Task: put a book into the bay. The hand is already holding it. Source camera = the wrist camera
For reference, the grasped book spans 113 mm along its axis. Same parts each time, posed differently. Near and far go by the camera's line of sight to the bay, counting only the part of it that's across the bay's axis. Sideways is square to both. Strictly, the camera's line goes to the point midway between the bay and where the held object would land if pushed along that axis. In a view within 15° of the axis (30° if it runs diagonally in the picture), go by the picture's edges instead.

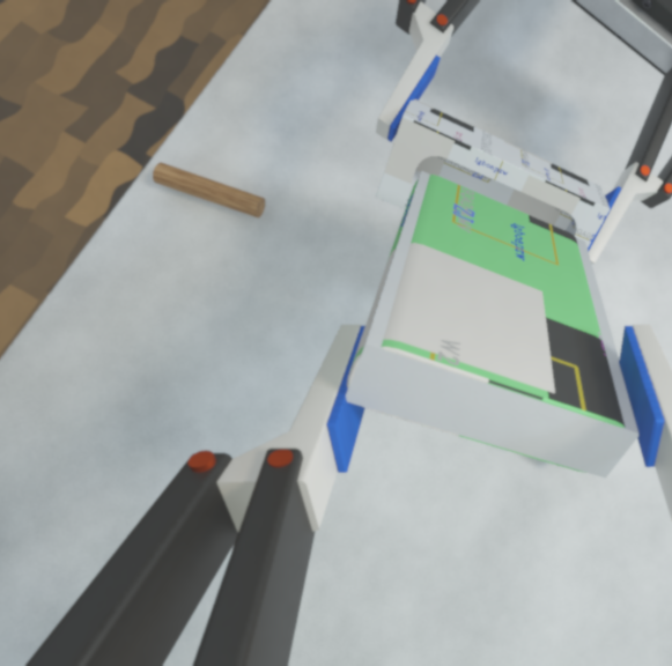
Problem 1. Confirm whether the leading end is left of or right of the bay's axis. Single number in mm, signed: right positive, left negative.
0.1
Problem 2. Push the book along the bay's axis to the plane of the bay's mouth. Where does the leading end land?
x=497, y=207

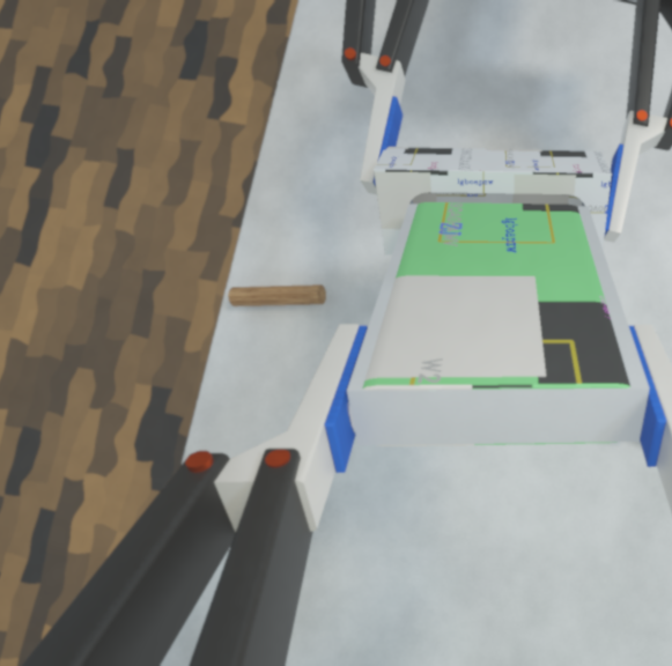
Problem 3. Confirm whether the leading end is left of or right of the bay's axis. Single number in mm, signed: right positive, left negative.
0.0
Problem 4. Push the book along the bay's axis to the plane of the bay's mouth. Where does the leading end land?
x=498, y=218

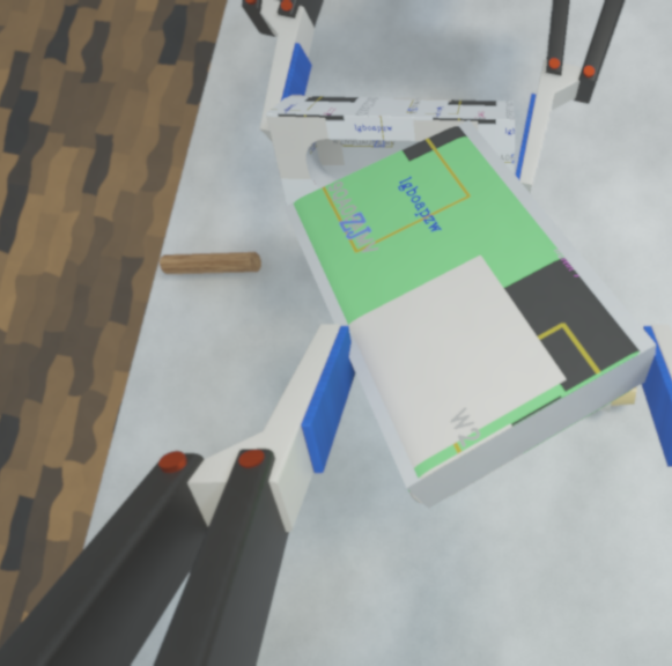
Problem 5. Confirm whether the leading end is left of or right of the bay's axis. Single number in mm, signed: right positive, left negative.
-3.0
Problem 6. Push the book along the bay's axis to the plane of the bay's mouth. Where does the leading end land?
x=397, y=158

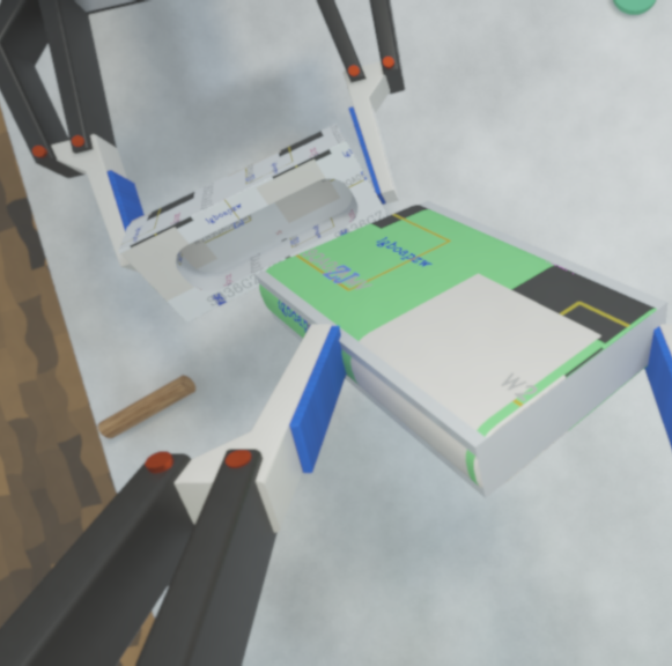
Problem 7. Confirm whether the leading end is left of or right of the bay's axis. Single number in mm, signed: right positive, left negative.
28.2
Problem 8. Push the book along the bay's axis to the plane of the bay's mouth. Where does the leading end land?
x=341, y=220

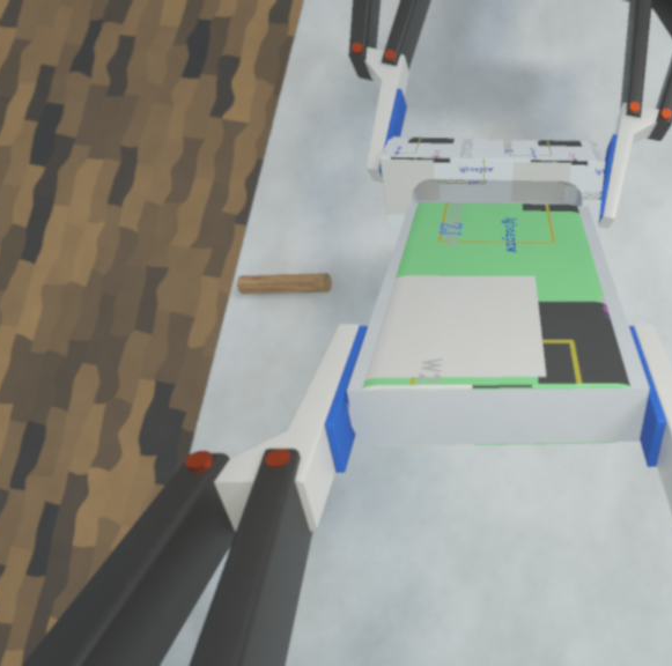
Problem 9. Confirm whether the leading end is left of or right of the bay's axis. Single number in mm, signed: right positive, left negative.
0.2
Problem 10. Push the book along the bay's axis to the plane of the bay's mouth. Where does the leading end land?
x=498, y=204

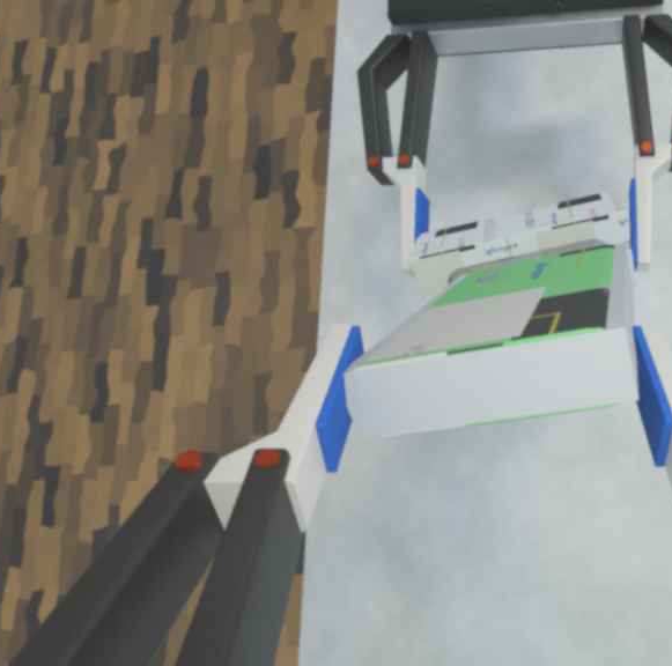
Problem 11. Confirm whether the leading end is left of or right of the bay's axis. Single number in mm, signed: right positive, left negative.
5.8
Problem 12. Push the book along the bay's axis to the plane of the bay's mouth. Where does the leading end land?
x=543, y=270

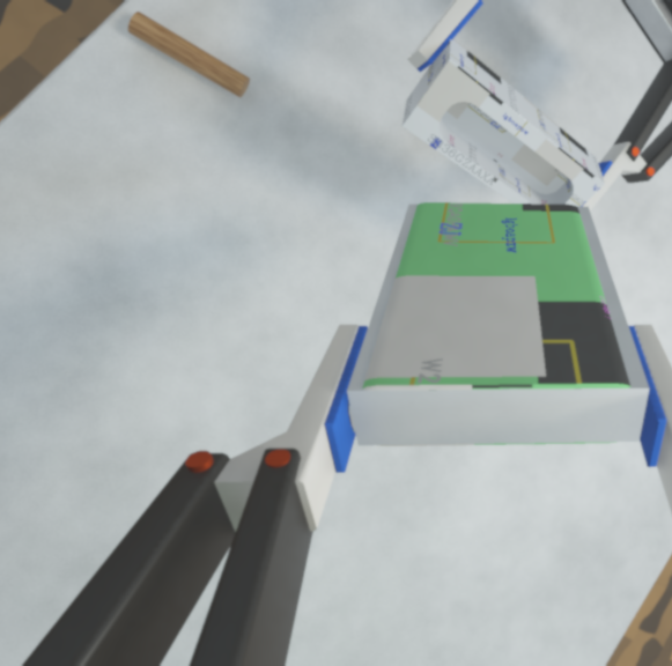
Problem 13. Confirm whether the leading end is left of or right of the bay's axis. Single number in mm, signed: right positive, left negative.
-8.1
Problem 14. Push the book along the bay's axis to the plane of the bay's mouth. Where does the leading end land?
x=492, y=160

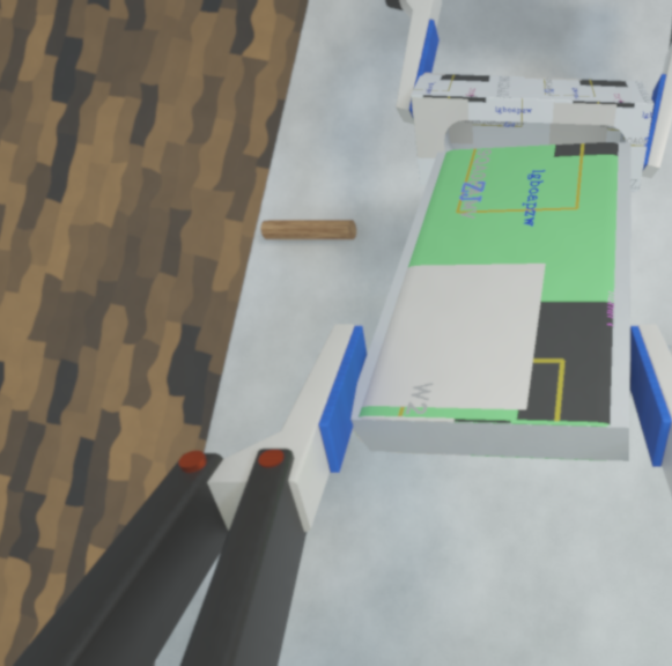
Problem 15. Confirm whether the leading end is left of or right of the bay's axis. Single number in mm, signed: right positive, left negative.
-1.0
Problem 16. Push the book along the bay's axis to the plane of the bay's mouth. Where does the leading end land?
x=533, y=143
